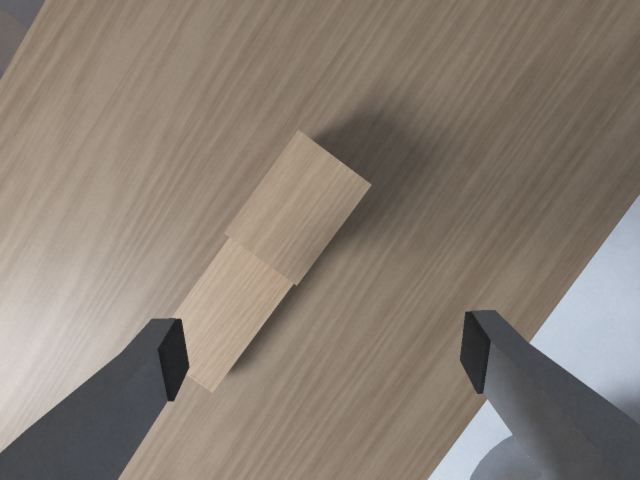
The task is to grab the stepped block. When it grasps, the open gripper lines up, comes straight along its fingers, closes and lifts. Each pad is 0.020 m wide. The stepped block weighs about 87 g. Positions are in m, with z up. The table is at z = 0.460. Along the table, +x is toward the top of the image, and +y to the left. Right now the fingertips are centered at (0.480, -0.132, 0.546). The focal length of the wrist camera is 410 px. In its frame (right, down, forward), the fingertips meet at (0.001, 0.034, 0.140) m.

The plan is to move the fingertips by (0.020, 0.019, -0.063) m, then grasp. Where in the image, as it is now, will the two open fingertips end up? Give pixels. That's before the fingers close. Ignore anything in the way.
(187, 258) and (379, 253)

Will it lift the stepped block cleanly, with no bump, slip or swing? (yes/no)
no

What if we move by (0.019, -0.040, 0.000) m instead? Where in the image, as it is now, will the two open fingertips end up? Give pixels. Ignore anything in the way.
(303, 287) and (583, 280)

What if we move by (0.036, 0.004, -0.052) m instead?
(210, 227) and (416, 222)

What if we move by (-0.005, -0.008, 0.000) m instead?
(209, 357) and (484, 350)
